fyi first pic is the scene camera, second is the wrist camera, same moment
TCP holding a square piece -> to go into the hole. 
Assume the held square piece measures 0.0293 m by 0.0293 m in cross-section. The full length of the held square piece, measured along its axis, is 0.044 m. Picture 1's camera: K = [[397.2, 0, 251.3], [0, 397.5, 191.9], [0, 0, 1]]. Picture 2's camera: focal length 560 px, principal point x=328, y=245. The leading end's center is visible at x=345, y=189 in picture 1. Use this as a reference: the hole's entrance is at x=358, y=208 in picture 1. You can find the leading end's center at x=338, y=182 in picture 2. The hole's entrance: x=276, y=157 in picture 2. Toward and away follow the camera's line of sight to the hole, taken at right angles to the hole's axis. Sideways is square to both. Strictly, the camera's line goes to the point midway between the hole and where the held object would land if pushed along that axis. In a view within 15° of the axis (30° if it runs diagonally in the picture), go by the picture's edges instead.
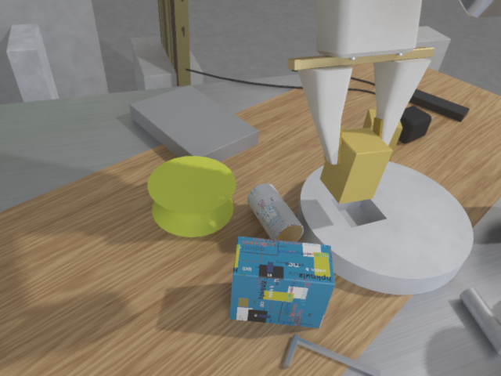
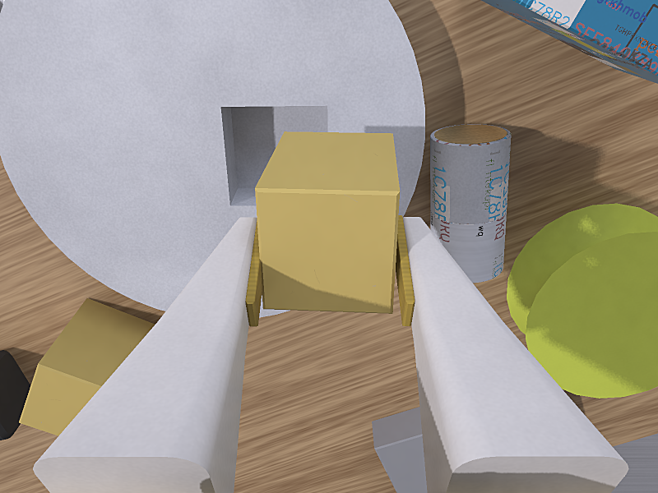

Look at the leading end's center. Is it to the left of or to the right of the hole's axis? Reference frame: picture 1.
Left
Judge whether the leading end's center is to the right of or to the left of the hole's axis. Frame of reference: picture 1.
Left
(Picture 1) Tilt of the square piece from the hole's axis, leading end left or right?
Left
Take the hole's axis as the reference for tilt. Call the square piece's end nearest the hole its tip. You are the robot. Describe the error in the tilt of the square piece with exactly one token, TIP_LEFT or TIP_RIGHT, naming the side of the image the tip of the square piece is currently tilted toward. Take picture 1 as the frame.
TIP_LEFT
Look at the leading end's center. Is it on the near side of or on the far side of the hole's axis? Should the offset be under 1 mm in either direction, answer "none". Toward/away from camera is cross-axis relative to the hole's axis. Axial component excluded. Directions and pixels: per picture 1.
Near side
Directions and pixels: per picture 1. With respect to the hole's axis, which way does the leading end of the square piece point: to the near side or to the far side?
Near side
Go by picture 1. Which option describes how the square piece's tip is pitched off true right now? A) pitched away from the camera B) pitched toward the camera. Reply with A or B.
B
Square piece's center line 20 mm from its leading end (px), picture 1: x=353, y=167
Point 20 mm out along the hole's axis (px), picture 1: x=364, y=190
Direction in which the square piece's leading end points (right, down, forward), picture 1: [-0.13, 0.76, 0.63]
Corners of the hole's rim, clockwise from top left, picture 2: x=220, y=106, x=327, y=105, x=328, y=205, x=230, y=205
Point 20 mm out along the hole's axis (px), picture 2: x=271, y=178
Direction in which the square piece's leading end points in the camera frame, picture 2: [0.07, -0.45, 0.89]
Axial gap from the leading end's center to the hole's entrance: 26.8 mm
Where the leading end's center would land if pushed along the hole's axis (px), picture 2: x=337, y=154
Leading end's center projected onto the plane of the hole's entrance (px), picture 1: x=337, y=214
